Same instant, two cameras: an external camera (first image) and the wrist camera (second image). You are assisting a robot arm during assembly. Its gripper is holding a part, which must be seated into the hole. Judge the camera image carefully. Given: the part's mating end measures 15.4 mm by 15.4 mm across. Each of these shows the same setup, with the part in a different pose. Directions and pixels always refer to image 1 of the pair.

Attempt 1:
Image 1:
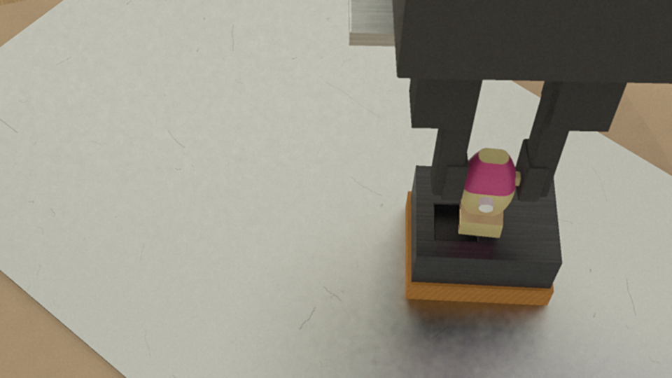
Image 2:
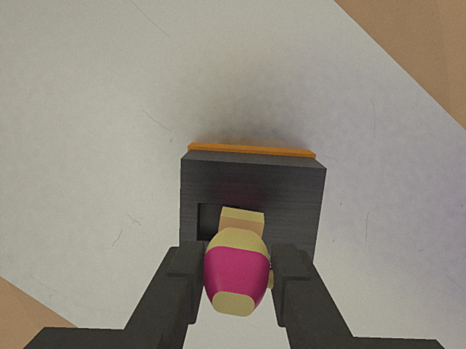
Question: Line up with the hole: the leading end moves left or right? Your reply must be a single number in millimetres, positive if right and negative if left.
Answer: -8.4

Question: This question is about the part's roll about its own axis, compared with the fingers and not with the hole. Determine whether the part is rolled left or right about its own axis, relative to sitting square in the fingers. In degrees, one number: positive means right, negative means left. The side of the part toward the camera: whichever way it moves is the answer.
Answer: -7

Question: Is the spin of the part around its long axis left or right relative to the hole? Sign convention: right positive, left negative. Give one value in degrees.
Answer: -5

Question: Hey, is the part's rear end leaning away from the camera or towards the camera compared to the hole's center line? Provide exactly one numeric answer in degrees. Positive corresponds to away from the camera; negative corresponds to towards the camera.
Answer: -1

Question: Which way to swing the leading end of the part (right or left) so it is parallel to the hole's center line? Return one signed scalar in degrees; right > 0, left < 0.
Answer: -2
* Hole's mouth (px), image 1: (455, 221)
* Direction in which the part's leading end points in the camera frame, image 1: [0.01, 0.54, 0.84]

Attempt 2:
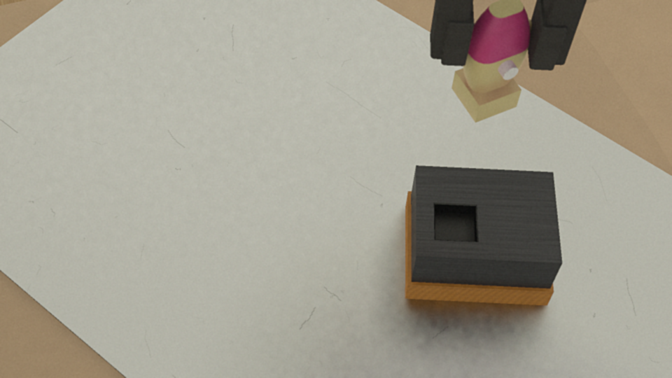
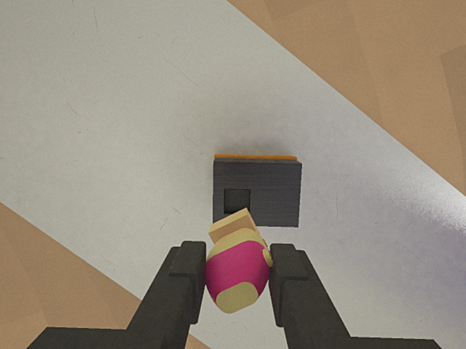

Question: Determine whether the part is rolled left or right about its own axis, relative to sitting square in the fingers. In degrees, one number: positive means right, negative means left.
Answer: 28

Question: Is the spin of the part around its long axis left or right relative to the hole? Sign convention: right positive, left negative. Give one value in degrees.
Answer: 28

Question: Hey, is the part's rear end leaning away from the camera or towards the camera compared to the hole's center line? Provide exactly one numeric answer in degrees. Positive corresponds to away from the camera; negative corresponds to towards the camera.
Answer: 0

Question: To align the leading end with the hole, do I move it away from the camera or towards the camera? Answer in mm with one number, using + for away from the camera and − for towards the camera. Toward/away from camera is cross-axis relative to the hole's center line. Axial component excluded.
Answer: -6.0

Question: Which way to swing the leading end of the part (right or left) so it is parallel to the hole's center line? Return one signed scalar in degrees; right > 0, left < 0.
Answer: 0
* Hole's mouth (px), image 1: (455, 221)
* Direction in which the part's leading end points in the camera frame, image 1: [-0.02, 0.54, 0.84]

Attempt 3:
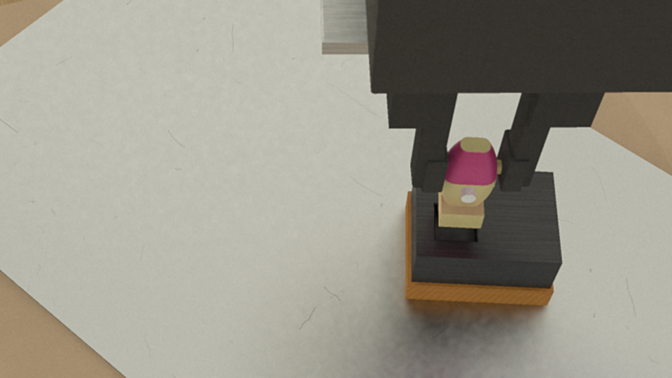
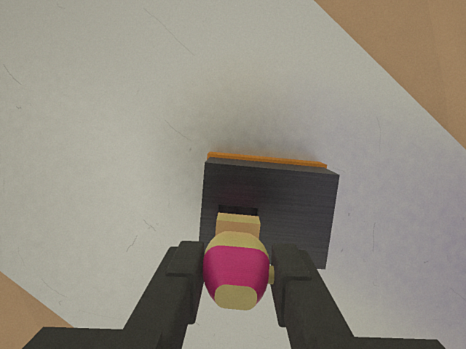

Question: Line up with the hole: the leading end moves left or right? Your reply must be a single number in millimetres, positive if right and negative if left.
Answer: 0.0

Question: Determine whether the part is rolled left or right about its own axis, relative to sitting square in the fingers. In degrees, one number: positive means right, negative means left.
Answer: -4

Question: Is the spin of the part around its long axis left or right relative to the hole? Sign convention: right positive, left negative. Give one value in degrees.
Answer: 0

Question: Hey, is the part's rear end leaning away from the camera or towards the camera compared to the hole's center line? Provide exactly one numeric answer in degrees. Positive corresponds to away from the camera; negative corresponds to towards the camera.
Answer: 0

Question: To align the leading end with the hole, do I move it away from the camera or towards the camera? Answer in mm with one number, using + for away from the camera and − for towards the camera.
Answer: -0.1

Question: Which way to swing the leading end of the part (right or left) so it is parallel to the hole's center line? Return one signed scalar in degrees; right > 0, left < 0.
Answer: 0
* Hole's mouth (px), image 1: (455, 221)
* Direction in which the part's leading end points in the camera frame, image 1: [-0.02, 0.55, 0.84]

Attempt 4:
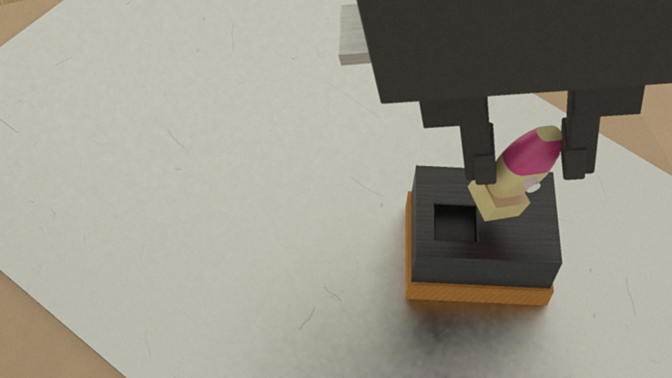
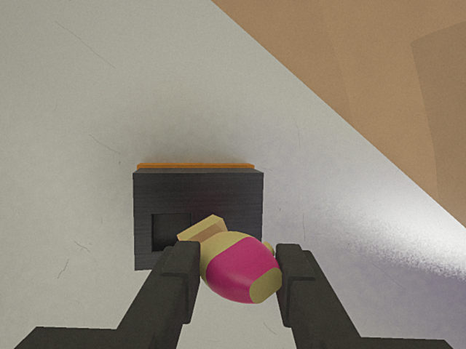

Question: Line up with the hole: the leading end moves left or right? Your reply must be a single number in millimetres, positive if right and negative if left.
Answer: -11.1

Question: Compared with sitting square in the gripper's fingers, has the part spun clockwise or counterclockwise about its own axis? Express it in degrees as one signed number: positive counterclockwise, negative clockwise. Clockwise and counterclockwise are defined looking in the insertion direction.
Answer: 25

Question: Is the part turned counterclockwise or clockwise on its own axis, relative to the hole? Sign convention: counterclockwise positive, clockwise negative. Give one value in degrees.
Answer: 23

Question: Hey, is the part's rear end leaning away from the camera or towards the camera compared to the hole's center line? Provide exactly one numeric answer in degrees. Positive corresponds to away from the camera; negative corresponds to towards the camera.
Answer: 9

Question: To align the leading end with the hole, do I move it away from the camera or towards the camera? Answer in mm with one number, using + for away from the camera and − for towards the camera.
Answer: -3.9

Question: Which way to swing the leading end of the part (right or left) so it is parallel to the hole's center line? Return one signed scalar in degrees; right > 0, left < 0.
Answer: 16
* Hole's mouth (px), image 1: (455, 221)
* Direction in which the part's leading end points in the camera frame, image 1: [-0.33, 0.56, 0.76]
